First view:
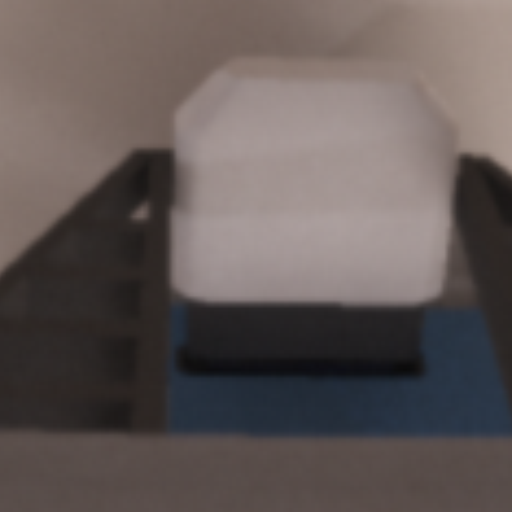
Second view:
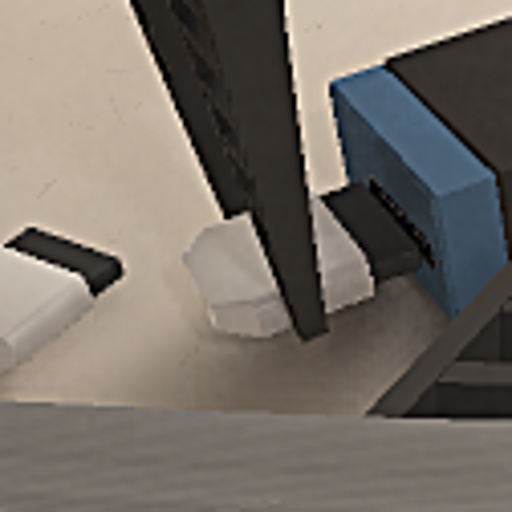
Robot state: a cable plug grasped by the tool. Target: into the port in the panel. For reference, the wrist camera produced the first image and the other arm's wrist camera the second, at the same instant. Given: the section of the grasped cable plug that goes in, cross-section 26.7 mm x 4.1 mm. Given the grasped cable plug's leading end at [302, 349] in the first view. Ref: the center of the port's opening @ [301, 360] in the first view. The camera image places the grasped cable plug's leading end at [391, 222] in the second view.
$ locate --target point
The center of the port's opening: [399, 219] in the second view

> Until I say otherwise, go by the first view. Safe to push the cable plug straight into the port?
Yes. It's lined up and straight, so guide it straight in.
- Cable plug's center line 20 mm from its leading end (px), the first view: [313, 199]
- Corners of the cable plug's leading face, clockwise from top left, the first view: [185, 337], [415, 340], [420, 362], [185, 359]
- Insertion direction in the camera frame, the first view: [0.00, 0.86, 0.52]
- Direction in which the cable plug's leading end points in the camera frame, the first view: [0.00, 0.86, 0.52]
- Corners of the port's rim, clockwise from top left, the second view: [368, 175], [429, 244], [433, 266], [372, 196]
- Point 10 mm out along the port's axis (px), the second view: [346, 239]
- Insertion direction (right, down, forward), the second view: [0.88, -0.33, 0.34]
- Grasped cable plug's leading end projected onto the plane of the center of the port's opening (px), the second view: [399, 219]
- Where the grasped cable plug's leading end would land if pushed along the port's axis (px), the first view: [301, 360]
